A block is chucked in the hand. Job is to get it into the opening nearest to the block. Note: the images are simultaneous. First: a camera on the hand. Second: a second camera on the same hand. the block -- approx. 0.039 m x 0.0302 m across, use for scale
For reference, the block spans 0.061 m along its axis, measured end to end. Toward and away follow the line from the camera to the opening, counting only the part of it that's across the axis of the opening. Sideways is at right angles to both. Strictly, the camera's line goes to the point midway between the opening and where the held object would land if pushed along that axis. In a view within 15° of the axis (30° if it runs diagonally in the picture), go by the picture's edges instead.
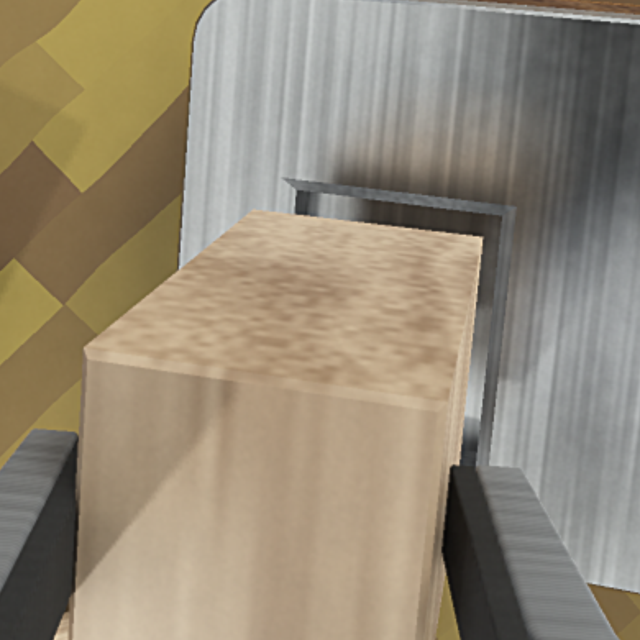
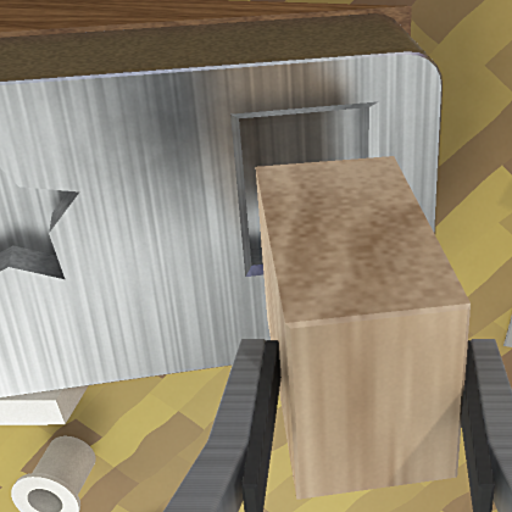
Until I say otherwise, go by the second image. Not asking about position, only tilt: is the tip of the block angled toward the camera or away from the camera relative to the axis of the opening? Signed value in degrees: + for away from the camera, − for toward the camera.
1
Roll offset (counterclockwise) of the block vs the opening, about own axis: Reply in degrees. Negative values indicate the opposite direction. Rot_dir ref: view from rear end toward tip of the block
0
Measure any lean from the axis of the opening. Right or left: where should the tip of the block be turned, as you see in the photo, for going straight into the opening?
left
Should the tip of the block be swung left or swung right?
It should be swung left.
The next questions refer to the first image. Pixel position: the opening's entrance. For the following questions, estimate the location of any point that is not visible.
x=382, y=335
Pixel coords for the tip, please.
x=354, y=365
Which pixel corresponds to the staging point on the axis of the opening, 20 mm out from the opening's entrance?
x=357, y=378
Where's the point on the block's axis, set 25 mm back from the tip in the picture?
x=319, y=437
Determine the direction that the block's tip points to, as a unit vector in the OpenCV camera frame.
[0.20, -0.13, 0.97]
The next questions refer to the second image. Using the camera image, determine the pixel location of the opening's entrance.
x=309, y=192
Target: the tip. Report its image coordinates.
x=327, y=238
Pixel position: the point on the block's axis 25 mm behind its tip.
x=345, y=297
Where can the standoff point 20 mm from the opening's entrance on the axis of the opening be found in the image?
x=324, y=231
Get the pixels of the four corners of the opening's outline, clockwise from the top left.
x=239, y=121, x=371, y=110, x=370, y=255, x=252, y=269
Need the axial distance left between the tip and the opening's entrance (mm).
20.2
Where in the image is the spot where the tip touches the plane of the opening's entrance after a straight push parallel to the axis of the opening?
x=311, y=199
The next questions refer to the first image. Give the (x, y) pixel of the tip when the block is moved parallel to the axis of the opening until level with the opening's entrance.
x=380, y=322
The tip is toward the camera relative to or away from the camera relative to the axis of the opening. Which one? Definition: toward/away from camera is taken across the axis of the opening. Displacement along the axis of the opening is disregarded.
toward
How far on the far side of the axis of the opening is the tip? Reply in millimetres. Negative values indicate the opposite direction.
-1.5
